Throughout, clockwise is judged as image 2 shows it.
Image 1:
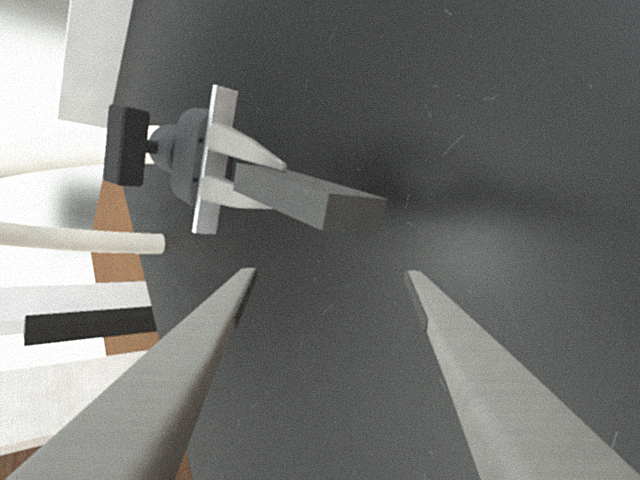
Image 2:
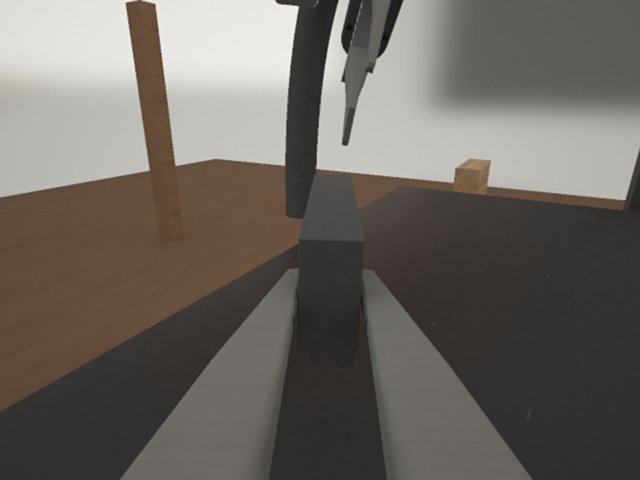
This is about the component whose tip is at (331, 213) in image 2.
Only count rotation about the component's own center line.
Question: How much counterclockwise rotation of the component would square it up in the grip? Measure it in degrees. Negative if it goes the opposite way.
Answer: 2
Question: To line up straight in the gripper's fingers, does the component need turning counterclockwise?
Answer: Yes
